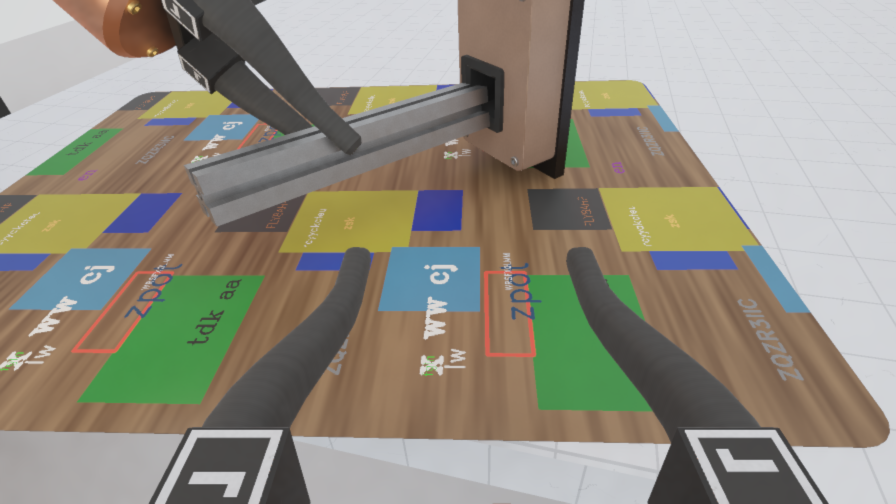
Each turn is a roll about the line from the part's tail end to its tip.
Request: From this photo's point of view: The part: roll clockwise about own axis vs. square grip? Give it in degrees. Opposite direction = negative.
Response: 30

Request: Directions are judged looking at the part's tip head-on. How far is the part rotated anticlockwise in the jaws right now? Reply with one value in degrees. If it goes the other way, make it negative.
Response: 30

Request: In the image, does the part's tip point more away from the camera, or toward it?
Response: Away
